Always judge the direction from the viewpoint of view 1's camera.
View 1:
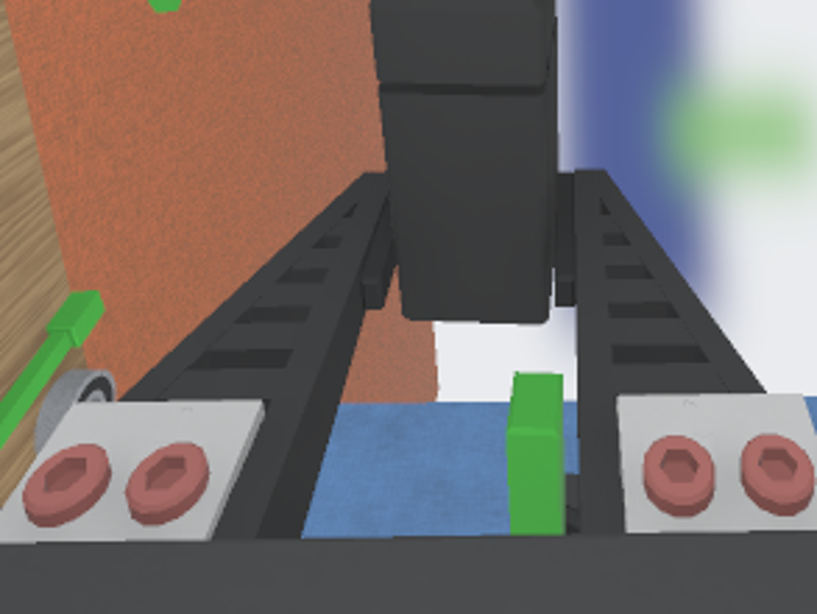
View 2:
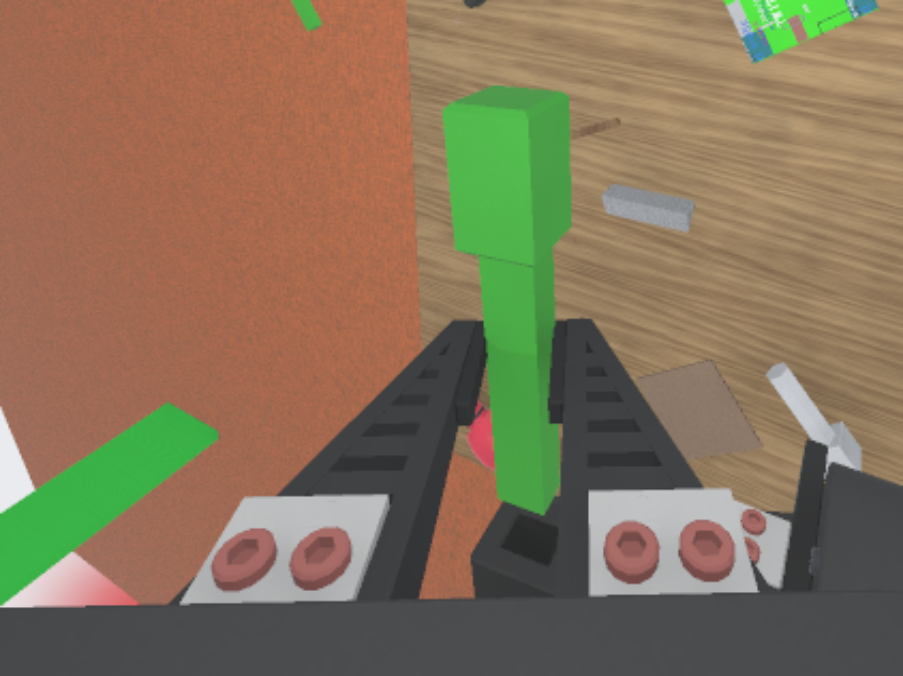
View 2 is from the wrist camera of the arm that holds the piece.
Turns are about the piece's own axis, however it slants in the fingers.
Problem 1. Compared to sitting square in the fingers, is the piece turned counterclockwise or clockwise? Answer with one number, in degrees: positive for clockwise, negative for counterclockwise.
-23
